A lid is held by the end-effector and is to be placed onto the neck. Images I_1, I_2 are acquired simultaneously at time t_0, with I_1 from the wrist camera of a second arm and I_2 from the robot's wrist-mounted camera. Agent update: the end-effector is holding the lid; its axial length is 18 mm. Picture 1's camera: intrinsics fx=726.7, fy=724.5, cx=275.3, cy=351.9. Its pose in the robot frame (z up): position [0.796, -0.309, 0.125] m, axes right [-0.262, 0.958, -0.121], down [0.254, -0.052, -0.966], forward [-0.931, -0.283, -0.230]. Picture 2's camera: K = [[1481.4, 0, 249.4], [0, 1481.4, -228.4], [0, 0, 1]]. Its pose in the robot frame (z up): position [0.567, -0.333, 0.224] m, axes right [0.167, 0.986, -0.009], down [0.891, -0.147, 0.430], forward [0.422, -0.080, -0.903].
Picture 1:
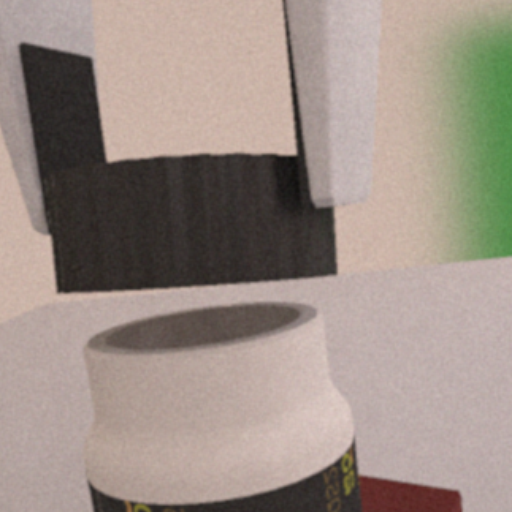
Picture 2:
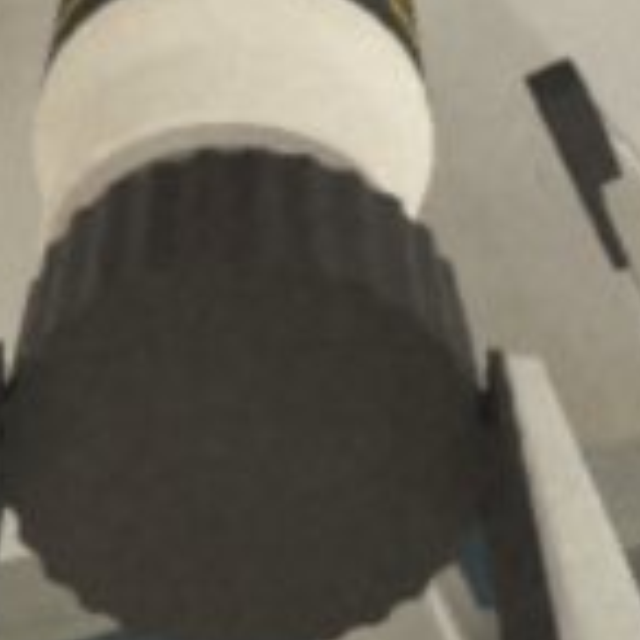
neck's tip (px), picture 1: (203, 324)
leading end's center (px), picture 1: (199, 283)
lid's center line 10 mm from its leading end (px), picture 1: (194, 222)
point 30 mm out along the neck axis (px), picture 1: (177, 146)
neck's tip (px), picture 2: (229, 268)
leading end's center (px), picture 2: (244, 338)
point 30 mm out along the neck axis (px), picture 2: (221, 514)
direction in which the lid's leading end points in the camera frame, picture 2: [0.00, -0.31, 0.95]
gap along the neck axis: 8 mm
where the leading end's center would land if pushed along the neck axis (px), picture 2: (245, 284)
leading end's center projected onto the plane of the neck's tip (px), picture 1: (206, 327)
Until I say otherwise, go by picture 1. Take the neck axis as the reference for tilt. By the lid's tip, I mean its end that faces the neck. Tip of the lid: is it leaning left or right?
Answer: Left.
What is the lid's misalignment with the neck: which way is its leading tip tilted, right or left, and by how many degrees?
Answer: Left, 4 degrees
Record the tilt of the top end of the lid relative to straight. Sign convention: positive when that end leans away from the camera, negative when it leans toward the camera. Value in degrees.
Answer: 6°
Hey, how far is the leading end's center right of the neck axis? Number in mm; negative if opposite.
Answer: 0
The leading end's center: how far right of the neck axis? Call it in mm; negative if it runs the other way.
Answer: 0
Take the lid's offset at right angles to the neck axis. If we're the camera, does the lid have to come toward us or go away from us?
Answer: away from us
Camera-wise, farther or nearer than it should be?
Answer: Nearer
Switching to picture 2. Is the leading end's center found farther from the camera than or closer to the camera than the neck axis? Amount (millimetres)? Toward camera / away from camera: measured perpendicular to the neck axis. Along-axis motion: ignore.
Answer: 2 mm farther
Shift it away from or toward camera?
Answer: Toward
